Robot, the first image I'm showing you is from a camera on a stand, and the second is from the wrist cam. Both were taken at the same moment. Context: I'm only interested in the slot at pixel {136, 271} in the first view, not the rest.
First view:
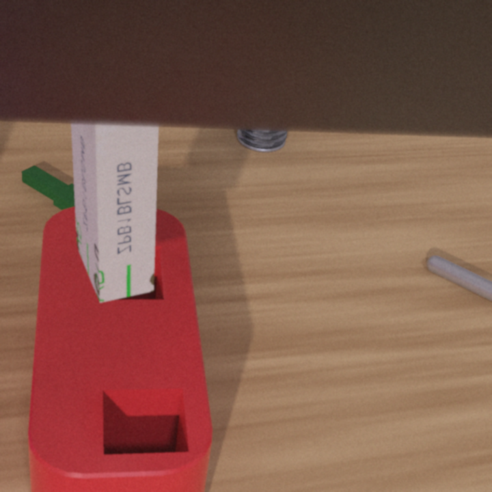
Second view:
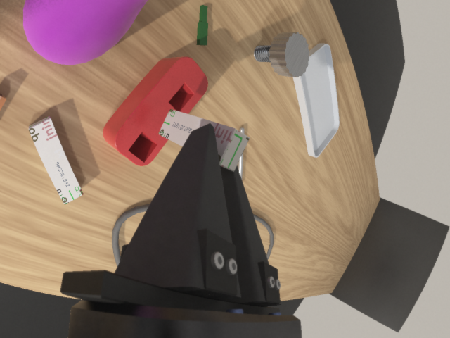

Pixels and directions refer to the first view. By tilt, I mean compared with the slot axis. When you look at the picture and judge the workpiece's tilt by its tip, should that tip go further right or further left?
The tip should go further left.

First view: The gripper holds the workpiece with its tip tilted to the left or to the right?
The tip is tilted to the right.

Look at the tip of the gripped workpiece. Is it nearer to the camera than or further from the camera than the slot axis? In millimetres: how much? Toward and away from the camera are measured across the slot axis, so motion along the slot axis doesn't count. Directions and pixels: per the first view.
nearer, 27.1 mm

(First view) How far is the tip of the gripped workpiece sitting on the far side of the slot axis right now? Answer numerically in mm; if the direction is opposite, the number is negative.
-27.1

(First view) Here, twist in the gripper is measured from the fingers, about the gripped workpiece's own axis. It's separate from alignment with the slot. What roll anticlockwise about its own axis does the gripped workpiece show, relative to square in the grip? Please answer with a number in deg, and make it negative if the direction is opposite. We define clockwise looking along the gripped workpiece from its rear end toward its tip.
+15

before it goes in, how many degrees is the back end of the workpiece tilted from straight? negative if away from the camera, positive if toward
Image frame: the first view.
+2°

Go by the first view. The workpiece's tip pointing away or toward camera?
away

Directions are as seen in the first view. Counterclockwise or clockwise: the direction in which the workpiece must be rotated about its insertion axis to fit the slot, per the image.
clockwise

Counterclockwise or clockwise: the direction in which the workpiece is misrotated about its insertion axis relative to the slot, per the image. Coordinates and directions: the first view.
counterclockwise

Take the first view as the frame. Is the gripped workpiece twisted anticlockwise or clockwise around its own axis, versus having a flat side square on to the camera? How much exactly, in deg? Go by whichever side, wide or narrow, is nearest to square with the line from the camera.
anticlockwise, 16°
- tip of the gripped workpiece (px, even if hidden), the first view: (114, 270)
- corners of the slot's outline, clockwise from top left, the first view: (109, 247), (159, 247), (164, 298), (110, 298)
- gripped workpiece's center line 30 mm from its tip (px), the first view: (113, 153)
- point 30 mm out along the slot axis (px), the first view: (141, 173)
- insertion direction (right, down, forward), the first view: [-0.12, 0.78, 0.61]
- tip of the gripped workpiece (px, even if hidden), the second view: (170, 124)
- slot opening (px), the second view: (182, 98)
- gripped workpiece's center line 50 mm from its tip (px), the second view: (215, 142)
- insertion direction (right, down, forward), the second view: [-0.66, -0.31, 0.68]
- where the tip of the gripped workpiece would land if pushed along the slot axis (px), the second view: (155, 119)
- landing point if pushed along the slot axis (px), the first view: (111, 347)

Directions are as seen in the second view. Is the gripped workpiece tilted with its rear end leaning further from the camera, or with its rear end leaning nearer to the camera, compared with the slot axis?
nearer

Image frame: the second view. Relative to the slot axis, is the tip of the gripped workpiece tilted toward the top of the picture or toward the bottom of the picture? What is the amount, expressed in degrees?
up, 1°
